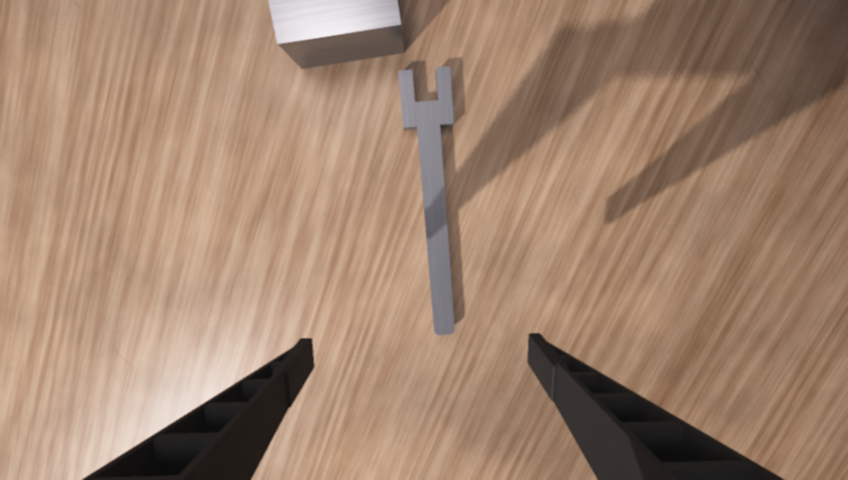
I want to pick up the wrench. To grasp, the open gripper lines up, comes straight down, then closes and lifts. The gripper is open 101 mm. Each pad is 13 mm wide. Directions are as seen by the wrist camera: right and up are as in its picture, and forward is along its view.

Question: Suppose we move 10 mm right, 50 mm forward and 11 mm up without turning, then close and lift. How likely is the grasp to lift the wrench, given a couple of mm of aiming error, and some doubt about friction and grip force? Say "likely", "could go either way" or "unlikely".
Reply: unlikely

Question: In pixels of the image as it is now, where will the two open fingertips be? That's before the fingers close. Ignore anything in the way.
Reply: (358, 306) and (516, 303)

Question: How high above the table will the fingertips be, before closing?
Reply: 14 mm

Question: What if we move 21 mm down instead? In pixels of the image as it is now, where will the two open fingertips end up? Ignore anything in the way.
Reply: (313, 396) and (527, 391)

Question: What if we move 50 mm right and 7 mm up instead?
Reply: (419, 336) and (631, 332)
